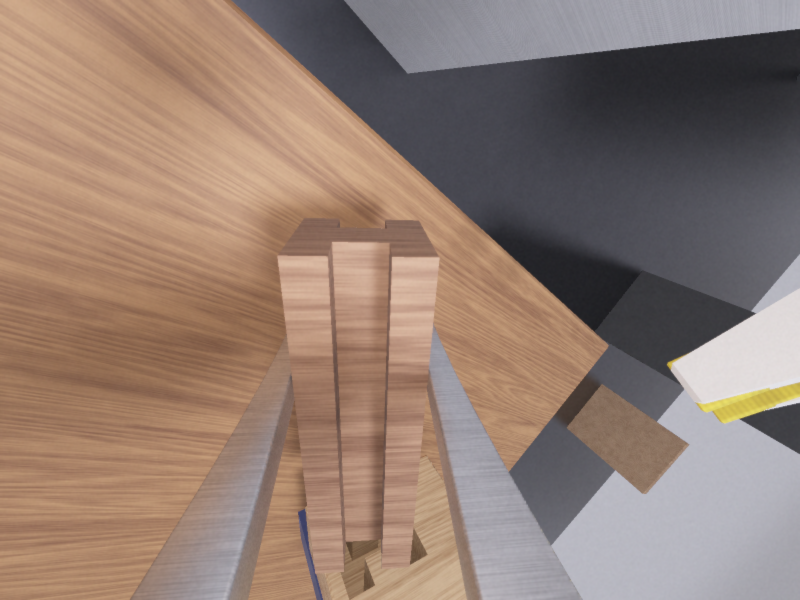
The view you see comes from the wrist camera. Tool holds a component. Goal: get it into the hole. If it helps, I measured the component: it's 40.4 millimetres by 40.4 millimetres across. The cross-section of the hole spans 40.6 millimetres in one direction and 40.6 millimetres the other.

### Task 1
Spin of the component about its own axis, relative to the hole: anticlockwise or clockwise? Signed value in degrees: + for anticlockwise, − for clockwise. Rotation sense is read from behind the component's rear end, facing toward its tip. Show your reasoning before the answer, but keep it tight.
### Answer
Across its tip, its midline runs from (321, 525) to (405, 520)
Matched to the hole, that would run from (322, 543) to (400, 504)
So it's rolled about 23° clockwise
Answer: -23

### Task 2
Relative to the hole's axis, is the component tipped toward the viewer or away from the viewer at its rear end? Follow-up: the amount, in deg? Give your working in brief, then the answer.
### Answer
Tip at (363, 522)
50 mm back along its center line: (363, 449)
If it were straight, that would be at (365, 453)
The difference has a component of 3.6 px away from the viewer
At about 2.06 px/mm, that's 3.6 / 2.06 = 1.7 mm
Its rear end leans asin(1.7 / 50) = 2° that way, so its tip points toward the viewer
Answer: 2° away

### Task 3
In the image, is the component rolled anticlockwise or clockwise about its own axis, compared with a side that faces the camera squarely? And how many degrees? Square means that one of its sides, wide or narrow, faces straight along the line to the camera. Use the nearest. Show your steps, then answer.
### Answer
Across its tip, its midline runs from (321, 525) to (405, 520)
Square to the camera, that would run from (321, 526) to (405, 519)
So it's rolled about 1° clockwise
Answer: 1° clockwise

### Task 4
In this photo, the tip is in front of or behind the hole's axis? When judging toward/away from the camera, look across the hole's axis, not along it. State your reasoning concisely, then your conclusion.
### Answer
Tip at (363, 522), hole at (373, 534)
Gap along the axis ≈ 13.8 mm
Pushed straight in, it lands at (363, 538)
Its miss has a component of 4.8 px toward the viewer
Scale that way ≈ 2.13 px/mm
Offset = 4.8 / 2.13 = 2.3 mm
Answer: in front

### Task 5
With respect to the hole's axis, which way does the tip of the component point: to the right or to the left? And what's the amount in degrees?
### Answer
1° right

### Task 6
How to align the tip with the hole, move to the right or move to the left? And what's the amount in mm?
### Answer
4.9 mm right

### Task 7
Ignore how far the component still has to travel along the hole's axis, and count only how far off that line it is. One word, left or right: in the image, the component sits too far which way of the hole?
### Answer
left

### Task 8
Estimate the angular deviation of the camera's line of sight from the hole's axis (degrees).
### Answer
28

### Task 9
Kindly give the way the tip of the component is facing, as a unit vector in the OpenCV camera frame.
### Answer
[-0.04, 0.90, 0.44]
